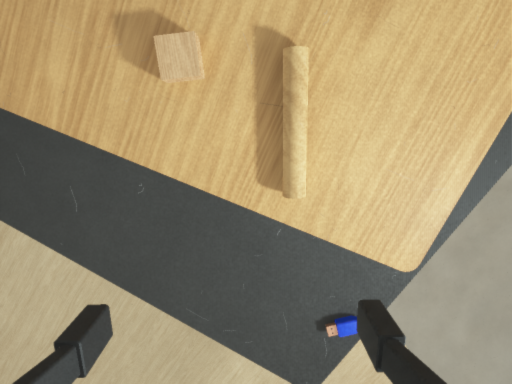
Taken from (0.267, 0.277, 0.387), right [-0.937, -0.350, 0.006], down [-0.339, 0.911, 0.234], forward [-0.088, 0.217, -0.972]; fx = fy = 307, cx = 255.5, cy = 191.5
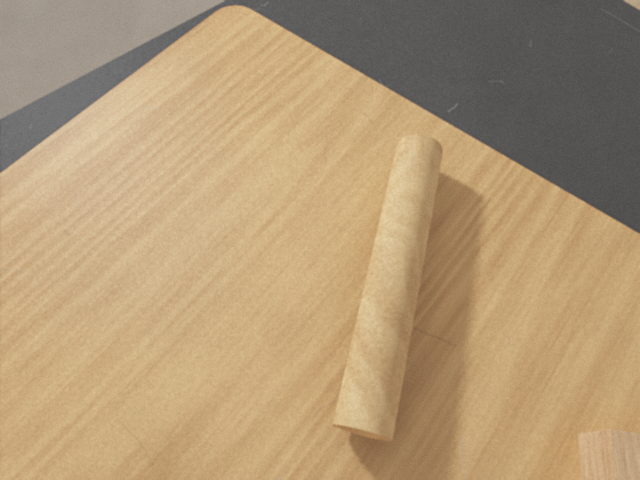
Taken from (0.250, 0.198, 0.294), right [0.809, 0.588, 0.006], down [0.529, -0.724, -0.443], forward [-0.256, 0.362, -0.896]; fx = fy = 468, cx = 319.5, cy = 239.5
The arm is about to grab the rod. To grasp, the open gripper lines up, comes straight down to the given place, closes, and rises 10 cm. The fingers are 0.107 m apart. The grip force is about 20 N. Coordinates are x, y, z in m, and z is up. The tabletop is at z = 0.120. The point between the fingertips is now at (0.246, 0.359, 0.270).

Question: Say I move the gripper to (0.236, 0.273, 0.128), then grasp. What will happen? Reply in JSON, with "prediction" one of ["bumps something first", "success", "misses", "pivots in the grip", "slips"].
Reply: {"prediction": "success"}

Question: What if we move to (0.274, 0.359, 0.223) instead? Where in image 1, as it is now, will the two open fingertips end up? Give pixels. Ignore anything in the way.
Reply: (99, 253) and (285, 250)

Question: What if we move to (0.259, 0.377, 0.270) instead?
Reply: (73, 344) and (313, 339)

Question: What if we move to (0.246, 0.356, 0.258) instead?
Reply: (124, 299) and (351, 295)

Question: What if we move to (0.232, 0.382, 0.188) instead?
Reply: (174, 279) and (323, 276)
